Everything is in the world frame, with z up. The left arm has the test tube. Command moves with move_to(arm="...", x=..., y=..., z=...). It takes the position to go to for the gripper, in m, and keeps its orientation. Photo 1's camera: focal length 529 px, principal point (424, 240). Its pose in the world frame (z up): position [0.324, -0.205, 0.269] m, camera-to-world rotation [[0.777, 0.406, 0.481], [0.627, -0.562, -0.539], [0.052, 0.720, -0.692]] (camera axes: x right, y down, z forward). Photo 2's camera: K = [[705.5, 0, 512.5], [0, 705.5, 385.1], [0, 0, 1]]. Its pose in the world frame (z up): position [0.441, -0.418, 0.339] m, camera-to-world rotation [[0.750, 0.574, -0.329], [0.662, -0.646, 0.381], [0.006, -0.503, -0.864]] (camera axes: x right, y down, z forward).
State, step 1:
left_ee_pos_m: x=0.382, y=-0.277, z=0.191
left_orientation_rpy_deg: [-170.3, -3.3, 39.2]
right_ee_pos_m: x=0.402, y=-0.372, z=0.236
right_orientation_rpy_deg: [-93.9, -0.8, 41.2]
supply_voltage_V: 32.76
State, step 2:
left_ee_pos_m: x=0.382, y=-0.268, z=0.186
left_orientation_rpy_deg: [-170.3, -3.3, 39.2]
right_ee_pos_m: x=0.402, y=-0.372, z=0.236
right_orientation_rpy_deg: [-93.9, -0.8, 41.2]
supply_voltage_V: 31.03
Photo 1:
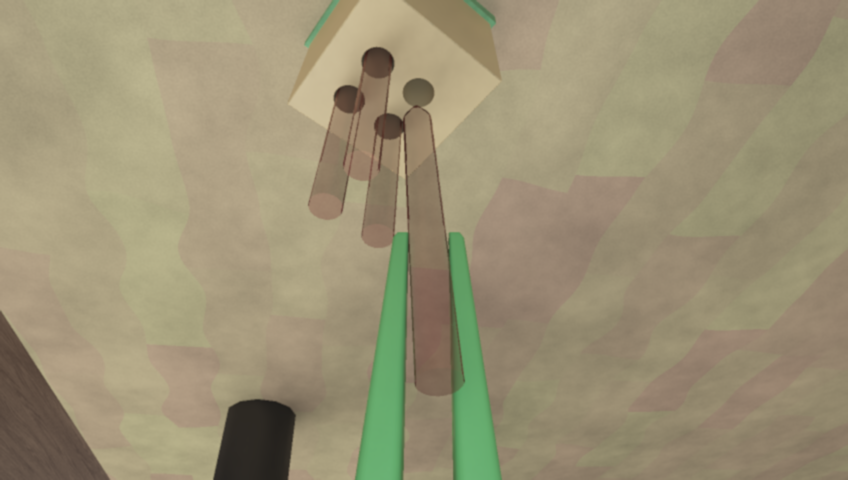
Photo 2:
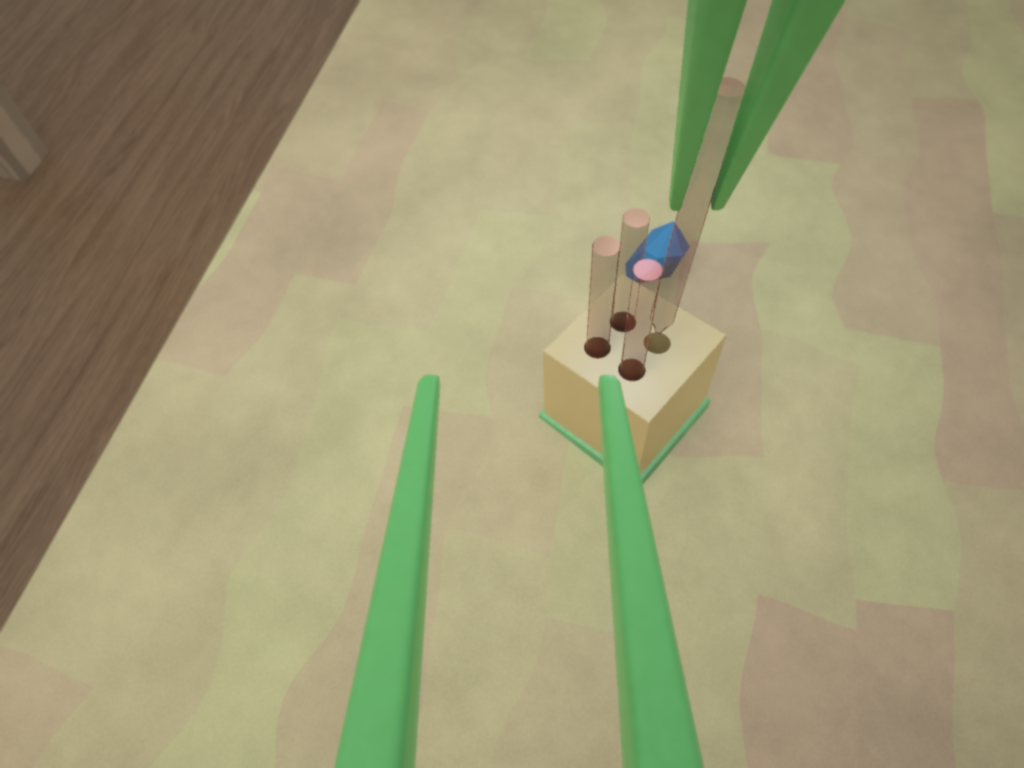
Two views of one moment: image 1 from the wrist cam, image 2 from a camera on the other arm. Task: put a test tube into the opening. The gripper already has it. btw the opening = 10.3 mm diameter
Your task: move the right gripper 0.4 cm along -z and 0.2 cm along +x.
move_to(arm="right", x=0.404, y=-0.372, z=0.232)
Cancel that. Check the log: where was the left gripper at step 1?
x=0.382, y=-0.277, z=0.191
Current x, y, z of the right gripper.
x=0.402, y=-0.372, z=0.236
